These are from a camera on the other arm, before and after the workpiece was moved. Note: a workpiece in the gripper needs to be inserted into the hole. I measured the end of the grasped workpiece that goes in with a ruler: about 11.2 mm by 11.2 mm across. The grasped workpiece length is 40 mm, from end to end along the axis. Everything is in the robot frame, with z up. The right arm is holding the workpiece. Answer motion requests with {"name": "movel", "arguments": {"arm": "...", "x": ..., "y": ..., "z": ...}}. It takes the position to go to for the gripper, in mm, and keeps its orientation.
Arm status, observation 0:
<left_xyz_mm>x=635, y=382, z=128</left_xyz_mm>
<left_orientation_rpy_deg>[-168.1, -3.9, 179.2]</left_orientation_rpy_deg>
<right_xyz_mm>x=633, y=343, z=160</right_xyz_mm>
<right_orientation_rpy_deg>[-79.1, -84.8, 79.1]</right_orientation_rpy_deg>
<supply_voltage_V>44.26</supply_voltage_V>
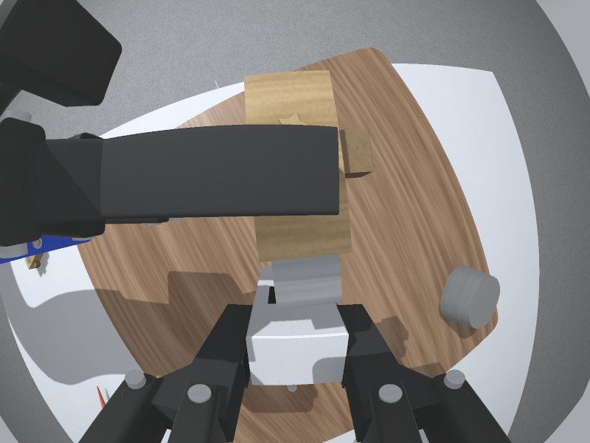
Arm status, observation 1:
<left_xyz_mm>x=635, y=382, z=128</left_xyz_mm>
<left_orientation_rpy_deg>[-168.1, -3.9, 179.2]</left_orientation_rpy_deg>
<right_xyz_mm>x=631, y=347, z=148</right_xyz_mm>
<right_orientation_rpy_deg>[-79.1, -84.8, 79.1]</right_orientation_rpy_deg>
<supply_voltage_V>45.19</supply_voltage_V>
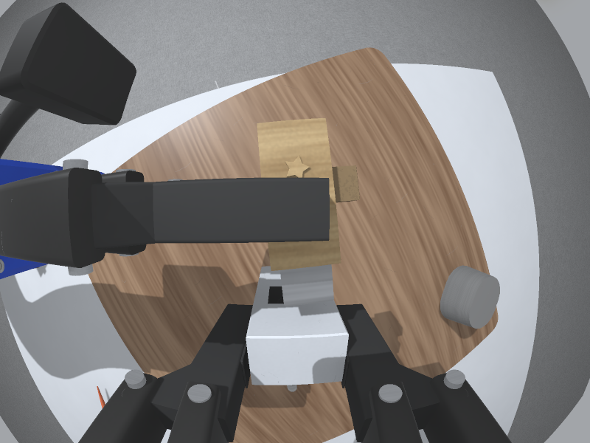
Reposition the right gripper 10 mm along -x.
{"name": "movel", "arguments": {"arm": "right", "x": 621, "y": 347, "z": 148}}
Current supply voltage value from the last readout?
45.19 V
